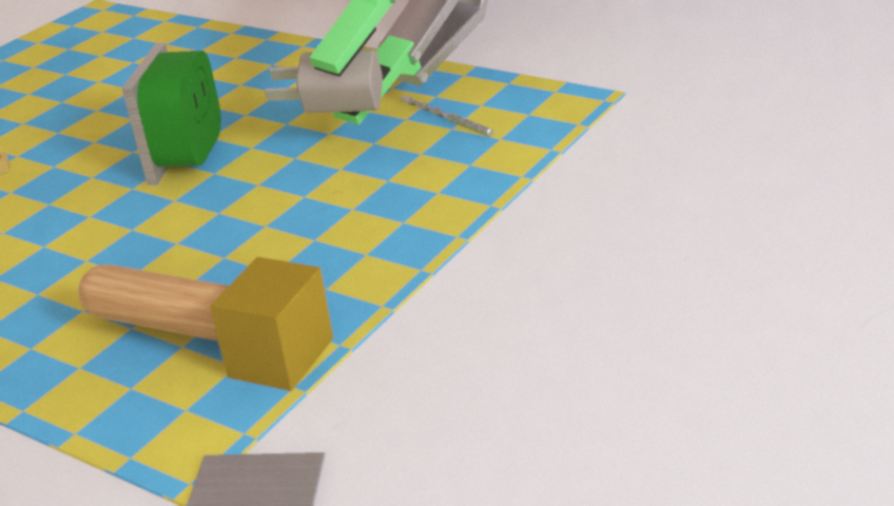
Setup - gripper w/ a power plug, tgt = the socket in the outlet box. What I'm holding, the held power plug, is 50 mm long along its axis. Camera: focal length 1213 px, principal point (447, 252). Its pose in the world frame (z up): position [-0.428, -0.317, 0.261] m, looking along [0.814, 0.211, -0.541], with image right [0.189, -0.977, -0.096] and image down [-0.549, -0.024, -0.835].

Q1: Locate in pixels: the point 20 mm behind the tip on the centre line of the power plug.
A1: (311, 82)
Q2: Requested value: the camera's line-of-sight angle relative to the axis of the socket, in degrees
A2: 71 deg
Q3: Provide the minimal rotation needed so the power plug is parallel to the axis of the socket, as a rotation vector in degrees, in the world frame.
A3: [0, 0, 0]
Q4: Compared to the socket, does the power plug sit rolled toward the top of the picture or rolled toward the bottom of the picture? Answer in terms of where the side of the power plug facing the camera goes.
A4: Down
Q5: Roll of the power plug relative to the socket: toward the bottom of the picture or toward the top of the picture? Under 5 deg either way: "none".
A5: Down
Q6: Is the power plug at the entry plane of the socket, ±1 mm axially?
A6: No
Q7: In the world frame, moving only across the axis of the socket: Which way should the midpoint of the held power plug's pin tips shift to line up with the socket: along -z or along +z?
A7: -z
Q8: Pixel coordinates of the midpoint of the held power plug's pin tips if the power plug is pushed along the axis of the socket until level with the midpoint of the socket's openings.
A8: (196, 87)
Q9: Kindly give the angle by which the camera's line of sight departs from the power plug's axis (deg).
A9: 74 deg
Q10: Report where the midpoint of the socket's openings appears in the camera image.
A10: (199, 94)
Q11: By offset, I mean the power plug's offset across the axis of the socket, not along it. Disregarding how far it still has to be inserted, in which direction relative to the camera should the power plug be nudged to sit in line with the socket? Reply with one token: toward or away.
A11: away
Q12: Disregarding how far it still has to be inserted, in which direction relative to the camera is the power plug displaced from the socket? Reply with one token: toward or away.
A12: toward
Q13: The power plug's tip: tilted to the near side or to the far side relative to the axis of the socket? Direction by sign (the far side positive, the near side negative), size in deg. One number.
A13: 0
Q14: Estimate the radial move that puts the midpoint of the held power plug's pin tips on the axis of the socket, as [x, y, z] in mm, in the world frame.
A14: [1.5, 0.1, -4.3]
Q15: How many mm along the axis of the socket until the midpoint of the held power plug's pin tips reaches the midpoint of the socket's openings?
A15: 33.6 mm
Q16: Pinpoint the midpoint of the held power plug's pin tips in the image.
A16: (268, 84)
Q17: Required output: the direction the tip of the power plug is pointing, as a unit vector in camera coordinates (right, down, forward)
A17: [-0.99, 0.02, 0.14]
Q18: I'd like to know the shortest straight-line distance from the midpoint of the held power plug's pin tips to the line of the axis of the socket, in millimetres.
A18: 4.5 mm
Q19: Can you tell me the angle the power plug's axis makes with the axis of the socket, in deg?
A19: 0 deg
